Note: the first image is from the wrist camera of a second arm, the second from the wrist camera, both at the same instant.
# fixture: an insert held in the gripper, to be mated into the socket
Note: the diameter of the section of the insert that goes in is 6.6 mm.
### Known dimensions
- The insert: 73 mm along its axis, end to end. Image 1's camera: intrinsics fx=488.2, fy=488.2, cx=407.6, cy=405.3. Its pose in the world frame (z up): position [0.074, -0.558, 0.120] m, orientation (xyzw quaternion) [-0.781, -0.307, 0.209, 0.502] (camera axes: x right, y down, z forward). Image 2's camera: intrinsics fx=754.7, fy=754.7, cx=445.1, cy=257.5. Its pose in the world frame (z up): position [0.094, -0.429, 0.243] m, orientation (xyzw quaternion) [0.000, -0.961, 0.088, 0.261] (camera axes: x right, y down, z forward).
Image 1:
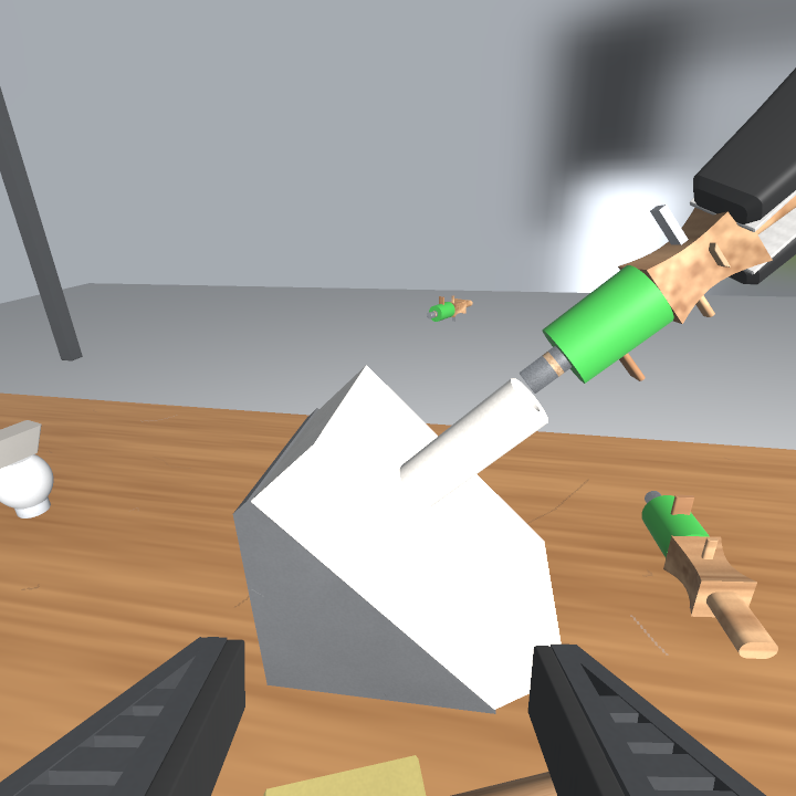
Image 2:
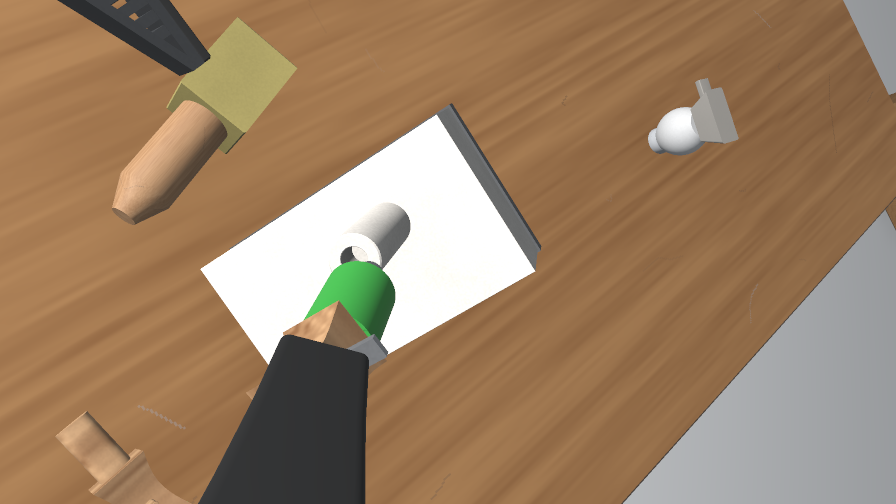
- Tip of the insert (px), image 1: [526, 383]
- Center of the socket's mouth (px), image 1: [530, 399]
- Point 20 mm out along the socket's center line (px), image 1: [601, 345]
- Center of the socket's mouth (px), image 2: [354, 260]
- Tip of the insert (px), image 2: [370, 272]
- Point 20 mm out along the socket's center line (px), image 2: [330, 285]
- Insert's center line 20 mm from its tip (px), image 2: [351, 312]
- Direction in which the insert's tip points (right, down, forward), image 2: [0.12, -0.43, 0.89]
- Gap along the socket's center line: 1 mm
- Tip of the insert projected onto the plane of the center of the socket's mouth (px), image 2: [371, 271]
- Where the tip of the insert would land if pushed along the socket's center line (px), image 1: [523, 386]
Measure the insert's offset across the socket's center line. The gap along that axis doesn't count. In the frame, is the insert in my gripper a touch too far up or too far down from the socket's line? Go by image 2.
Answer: down
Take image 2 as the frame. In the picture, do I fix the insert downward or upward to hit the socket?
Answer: Fix it upward in the picture.
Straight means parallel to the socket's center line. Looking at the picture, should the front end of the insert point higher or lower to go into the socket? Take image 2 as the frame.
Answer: lower
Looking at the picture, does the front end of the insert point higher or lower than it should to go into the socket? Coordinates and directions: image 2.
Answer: higher
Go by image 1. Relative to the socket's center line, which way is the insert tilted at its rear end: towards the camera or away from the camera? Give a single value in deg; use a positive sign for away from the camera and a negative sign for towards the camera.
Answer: 10
